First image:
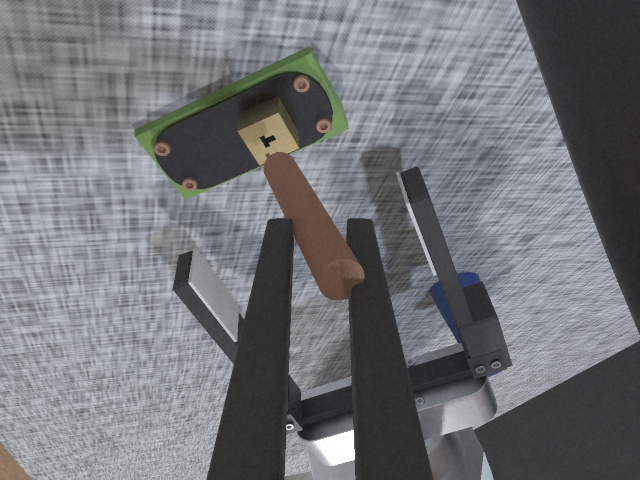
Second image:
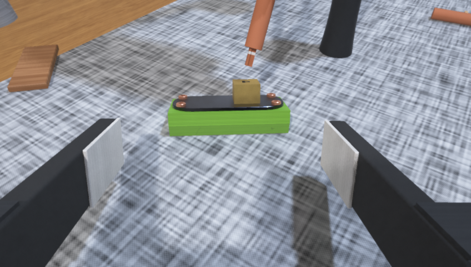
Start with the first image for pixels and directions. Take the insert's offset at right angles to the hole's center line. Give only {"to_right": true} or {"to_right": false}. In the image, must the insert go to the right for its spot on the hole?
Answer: {"to_right": false}
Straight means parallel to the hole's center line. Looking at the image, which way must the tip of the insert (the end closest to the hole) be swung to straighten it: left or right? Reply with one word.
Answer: right
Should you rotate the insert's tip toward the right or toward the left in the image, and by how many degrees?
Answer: Toward the right, 11°
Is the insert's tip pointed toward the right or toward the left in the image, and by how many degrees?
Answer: Toward the left, 11°
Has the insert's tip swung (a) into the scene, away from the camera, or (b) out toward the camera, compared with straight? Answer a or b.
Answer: a
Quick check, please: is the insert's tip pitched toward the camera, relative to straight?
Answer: No
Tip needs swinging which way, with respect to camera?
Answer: Toward the camera.
